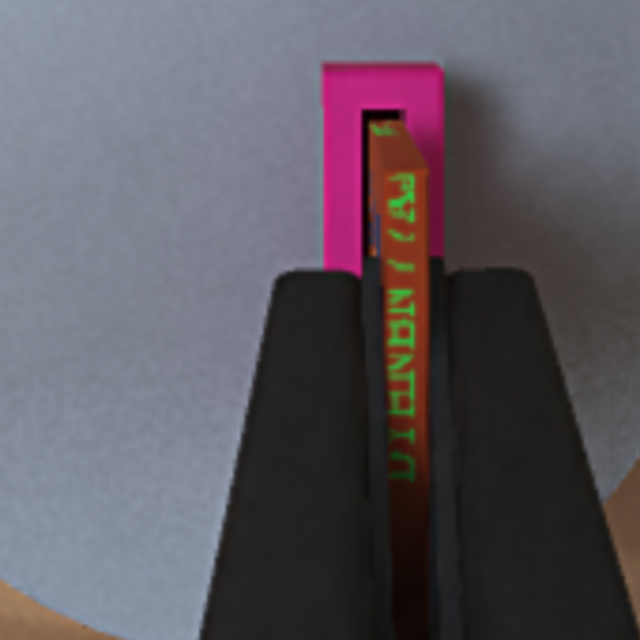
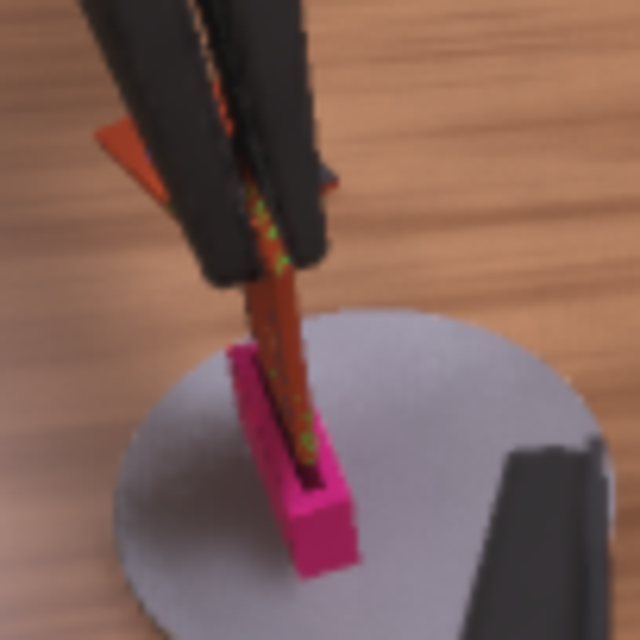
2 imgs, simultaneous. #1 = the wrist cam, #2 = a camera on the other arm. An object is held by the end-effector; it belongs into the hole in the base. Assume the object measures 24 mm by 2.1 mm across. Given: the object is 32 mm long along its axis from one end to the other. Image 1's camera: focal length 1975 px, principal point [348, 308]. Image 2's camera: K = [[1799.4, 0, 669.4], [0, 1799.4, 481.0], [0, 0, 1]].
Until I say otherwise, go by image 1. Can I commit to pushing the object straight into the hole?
Yes. It's lined up and straight, so guide it straight in.
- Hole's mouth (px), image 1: [384, 298]
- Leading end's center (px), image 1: [386, 310]
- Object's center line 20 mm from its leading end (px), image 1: [398, 373]
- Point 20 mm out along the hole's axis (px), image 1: [395, 356]
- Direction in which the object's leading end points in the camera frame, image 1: [-0.01, -0.17, 0.99]
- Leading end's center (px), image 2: [283, 393]
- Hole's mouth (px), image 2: [286, 418]
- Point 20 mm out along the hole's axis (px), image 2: [269, 307]
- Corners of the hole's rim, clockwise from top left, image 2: [249, 354], [271, 348], [326, 487], [303, 494]
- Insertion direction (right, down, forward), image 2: [-0.06, 0.63, 0.78]
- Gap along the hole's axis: 4.8 mm
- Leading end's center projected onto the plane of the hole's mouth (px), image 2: [286, 418]
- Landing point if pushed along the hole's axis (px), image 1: [384, 298]
